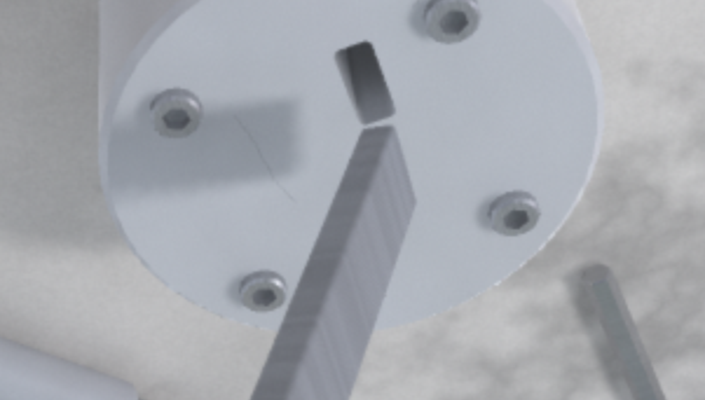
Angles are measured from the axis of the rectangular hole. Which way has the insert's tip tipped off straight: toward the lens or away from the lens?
Away from the lens, by 10°.

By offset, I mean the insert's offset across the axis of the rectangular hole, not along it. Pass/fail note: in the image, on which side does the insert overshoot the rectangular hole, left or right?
Right

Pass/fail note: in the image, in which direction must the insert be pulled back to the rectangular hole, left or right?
Left

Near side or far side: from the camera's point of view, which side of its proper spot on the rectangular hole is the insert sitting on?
Far side

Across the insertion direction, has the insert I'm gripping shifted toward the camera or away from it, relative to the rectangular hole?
It has shifted away from the camera.

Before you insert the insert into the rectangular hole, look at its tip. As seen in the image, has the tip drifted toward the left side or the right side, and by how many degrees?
The right side, 17 degrees
